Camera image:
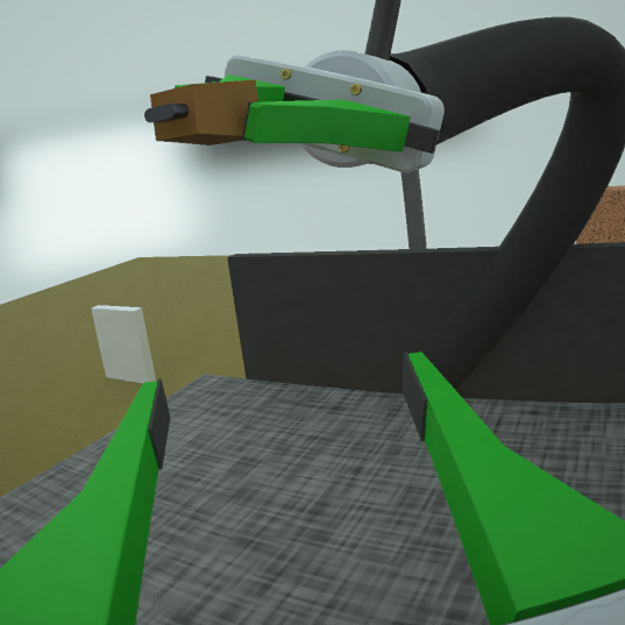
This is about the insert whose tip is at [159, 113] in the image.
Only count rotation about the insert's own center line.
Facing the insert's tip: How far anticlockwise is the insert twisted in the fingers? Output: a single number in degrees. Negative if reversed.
20.6

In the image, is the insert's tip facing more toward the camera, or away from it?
Toward
